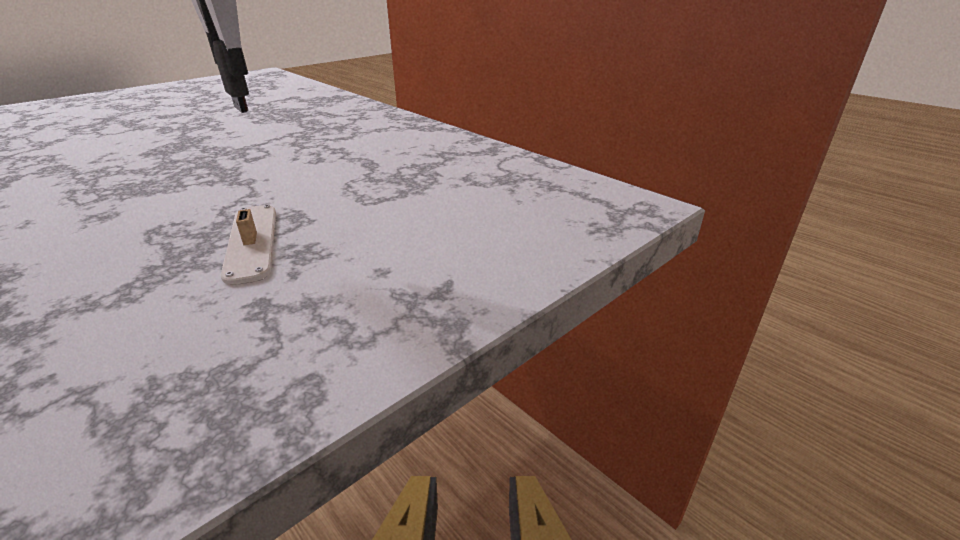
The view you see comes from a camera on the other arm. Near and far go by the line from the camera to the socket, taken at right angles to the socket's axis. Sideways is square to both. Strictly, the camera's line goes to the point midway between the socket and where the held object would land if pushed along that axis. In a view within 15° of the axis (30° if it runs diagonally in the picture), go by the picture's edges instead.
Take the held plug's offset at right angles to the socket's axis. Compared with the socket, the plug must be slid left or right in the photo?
Left
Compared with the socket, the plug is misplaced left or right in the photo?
Right
